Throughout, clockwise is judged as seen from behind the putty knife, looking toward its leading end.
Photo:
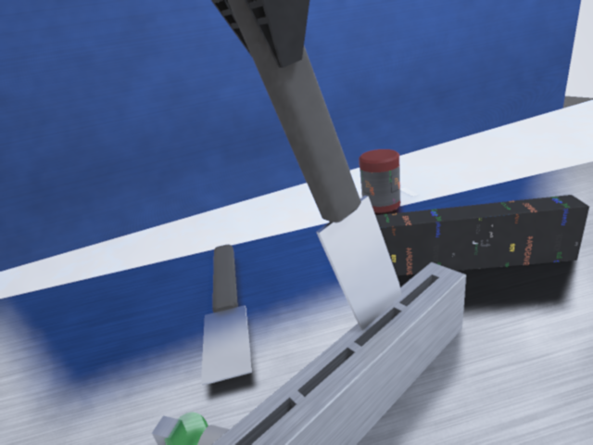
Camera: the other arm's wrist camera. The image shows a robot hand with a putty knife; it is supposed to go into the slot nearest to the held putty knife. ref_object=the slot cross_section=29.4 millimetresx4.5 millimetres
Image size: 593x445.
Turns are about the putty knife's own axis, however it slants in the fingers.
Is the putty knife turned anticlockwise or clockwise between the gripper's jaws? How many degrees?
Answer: Anticlockwise, 8°
